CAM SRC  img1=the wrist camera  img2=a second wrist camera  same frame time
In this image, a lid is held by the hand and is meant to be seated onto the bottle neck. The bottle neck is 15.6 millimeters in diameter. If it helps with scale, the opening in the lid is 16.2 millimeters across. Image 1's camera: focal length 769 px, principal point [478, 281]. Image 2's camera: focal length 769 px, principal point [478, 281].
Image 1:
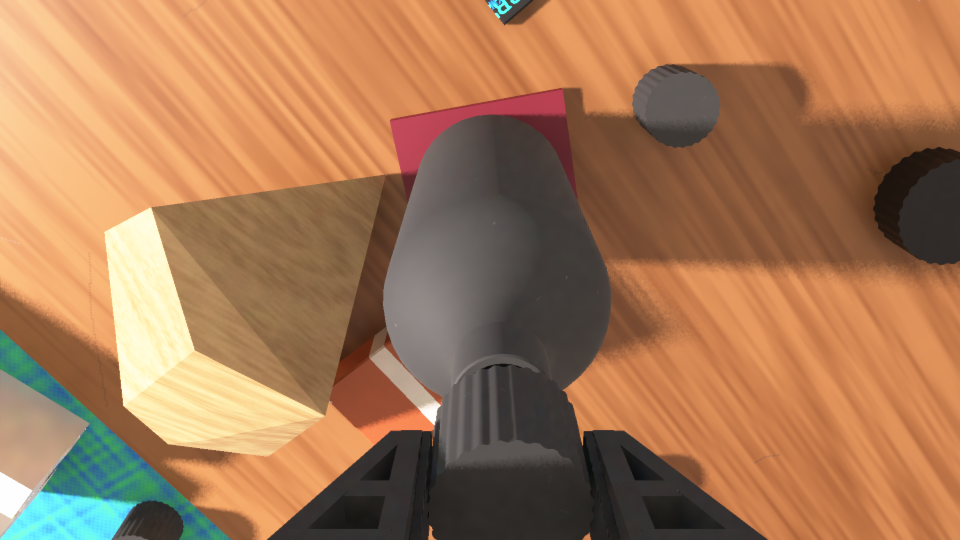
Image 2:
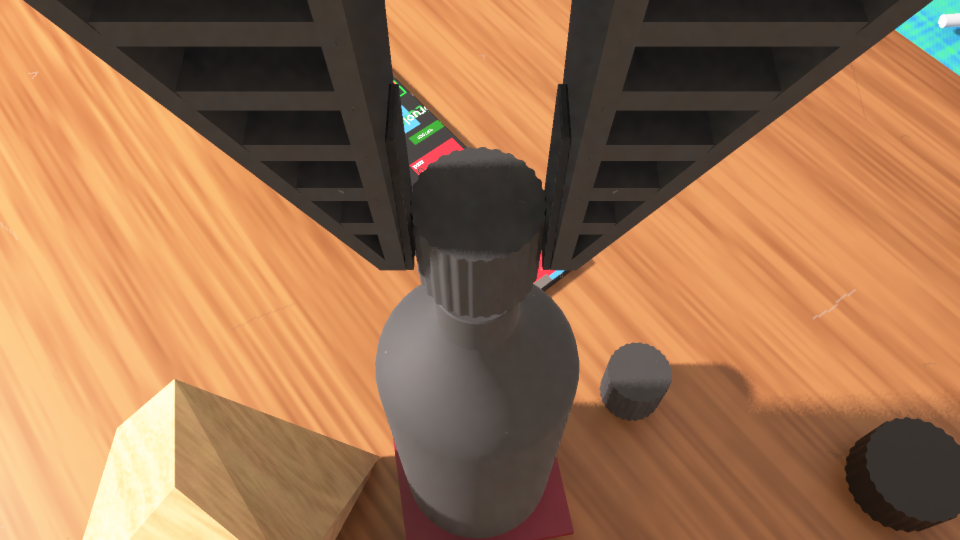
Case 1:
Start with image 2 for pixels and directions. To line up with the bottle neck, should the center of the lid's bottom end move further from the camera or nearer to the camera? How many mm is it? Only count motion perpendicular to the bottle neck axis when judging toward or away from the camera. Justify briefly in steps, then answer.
Image 2: leading end at [478, 263], bottle neck at [477, 282]
Image 1: leading end at [505, 427], bottle neck at [502, 401]
Let g be the gap along the axis, d the offset away from image 2's camera, and s the offset to the right in image 2
s ≈ 0.2 mm
In image 2 it looks 3.2 mm out along the axis: 0.47 g + 0.88 d = 3.2
In image 1 it looks 3.7 mm out along the axis: 0.51 g - 0.86 d + 0.05 s = 3.7
Solving: g = 7.0 mm, d = -0.1 mm
Answer: 0.1 mm further
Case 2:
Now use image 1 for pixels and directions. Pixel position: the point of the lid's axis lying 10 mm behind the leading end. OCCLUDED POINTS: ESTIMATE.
[508, 470]
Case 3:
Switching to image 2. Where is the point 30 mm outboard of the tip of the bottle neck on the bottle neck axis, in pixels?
[476, 180]
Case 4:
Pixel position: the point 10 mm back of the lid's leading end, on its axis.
[478, 231]
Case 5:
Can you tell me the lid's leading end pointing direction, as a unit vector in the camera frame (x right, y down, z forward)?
[0.00, 0.47, 0.88]
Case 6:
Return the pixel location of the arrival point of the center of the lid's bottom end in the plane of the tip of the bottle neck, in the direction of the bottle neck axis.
[478, 283]
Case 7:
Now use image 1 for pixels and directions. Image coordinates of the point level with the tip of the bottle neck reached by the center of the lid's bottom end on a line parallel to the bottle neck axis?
[504, 402]
